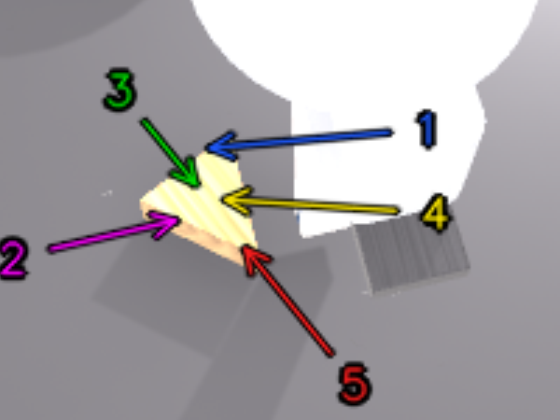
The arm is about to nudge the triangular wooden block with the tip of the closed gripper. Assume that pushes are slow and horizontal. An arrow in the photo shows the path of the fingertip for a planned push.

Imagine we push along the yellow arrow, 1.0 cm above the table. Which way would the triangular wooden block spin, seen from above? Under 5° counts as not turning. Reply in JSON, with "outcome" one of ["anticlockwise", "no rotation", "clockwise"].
{"outcome": "no rotation"}
